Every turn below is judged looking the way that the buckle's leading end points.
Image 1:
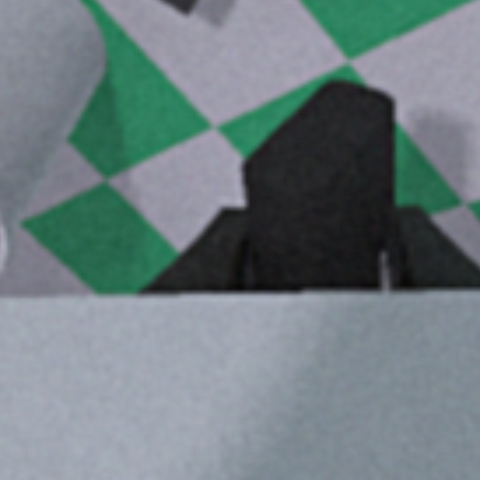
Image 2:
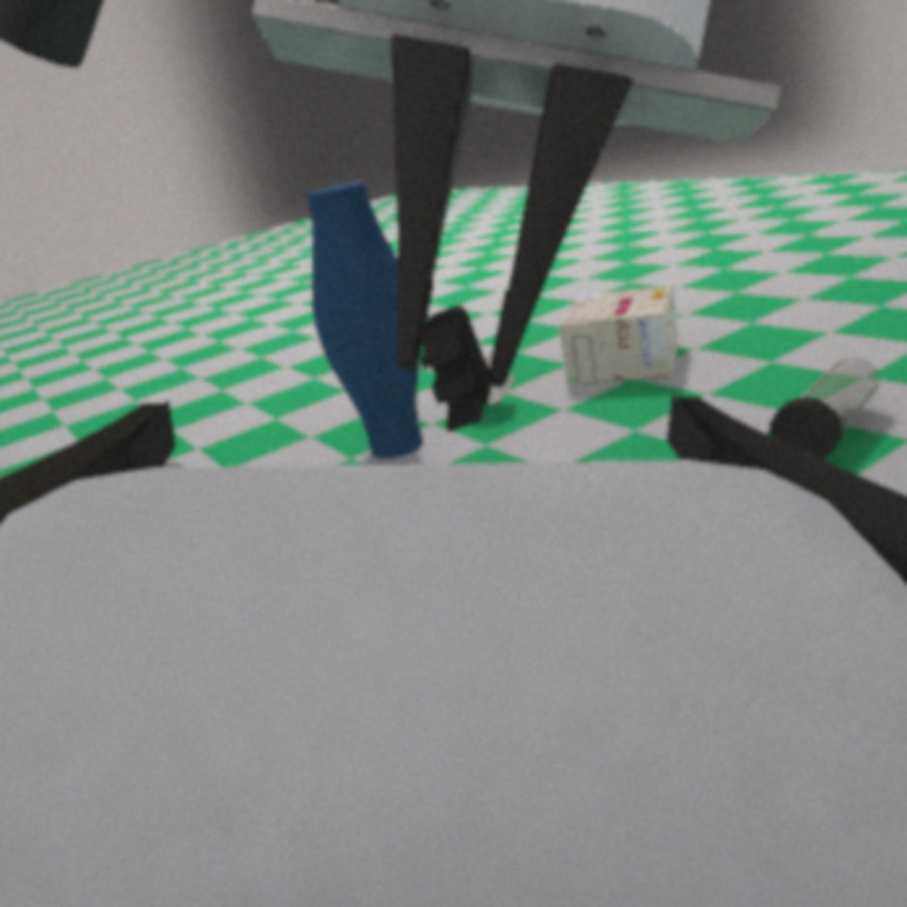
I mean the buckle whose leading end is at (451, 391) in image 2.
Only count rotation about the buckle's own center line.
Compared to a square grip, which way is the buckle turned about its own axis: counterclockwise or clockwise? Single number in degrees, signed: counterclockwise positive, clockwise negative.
-31
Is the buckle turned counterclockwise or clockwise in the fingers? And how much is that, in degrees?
Clockwise, 31°
